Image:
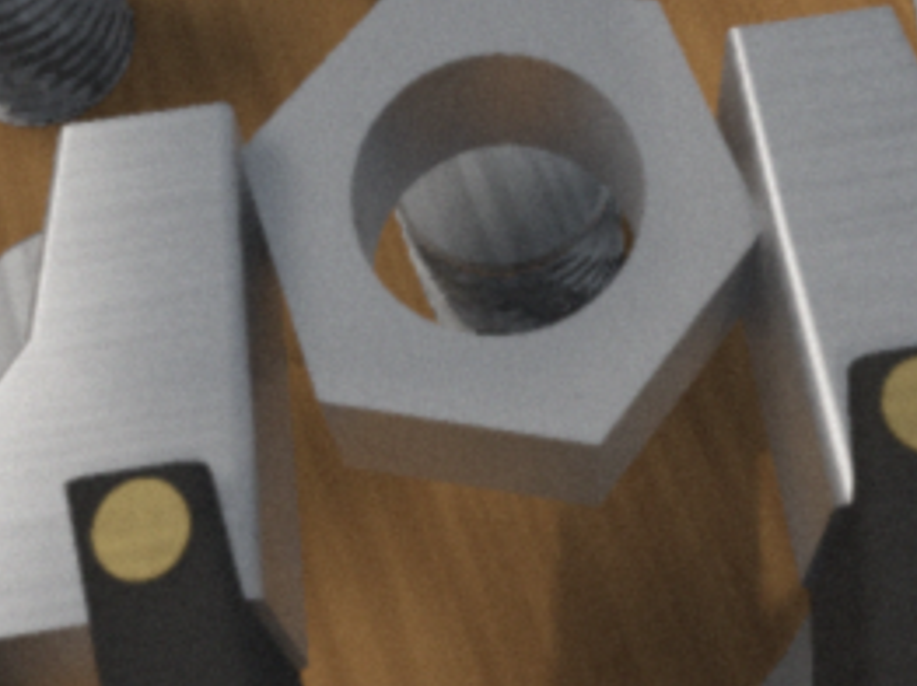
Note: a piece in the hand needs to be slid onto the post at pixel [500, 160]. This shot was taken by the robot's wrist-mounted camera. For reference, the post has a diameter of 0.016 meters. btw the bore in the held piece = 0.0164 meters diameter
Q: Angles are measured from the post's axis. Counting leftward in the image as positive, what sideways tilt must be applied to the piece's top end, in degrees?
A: 3°

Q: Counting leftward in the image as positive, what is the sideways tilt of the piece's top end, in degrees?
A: -3°

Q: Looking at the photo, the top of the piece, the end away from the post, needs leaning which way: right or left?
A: left

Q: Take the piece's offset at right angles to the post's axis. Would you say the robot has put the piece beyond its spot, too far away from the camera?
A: No

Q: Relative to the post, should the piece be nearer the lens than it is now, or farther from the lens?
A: Farther

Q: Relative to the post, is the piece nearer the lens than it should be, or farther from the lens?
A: Nearer
